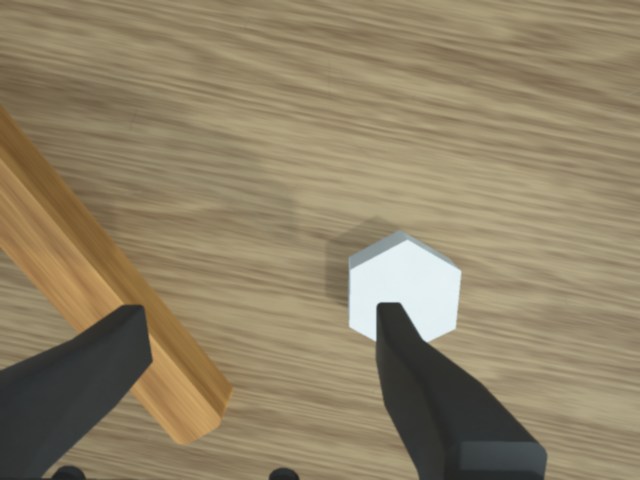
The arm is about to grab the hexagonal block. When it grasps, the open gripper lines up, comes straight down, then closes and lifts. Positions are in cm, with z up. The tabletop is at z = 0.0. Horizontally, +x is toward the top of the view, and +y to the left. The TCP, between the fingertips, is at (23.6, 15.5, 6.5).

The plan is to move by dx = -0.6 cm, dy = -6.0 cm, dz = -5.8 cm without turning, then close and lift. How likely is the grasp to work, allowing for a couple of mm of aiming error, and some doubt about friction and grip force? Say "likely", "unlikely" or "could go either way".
likely

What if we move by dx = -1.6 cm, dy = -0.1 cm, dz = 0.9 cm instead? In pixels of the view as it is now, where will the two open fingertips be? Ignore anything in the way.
(145, 392) and (381, 392)
